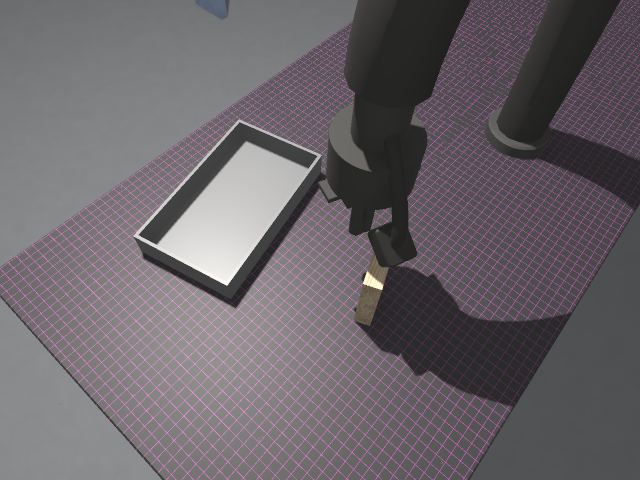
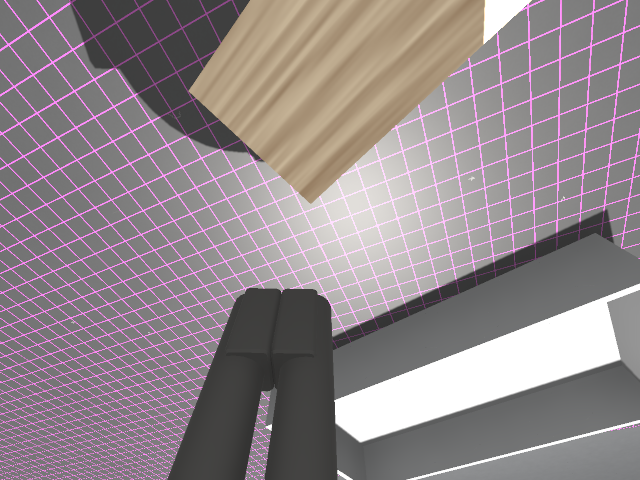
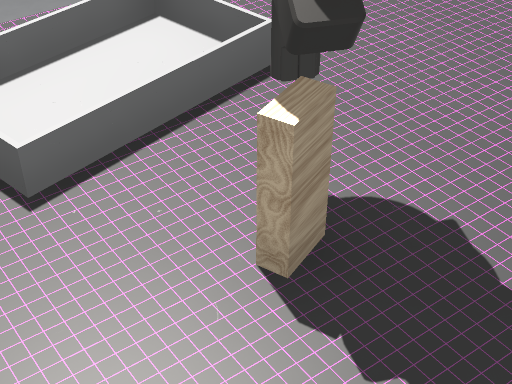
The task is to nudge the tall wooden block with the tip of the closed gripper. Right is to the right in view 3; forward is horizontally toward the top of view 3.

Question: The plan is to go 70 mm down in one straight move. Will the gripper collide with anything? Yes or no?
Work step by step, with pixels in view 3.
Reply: Path of the gripper's tip: (294, 73) to (290, 177)
Height above the table: 70 mm to 0 mm
After 30 mm, the body of the gripper hits the tall wooden block at (294, 113).
Answer: Yes
